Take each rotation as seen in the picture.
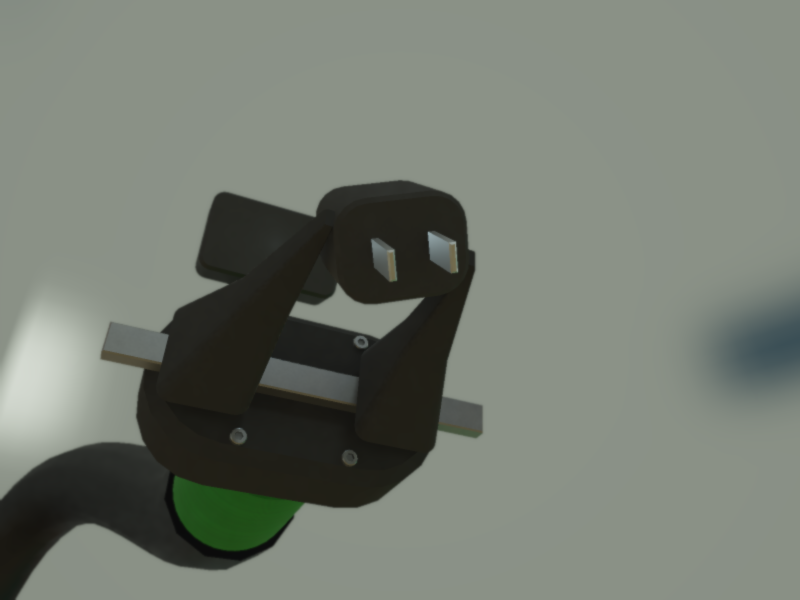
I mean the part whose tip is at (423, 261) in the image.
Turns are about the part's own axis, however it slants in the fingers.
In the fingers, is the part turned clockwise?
no

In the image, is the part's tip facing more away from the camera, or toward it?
toward

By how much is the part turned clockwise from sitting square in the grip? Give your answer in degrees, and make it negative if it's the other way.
-22
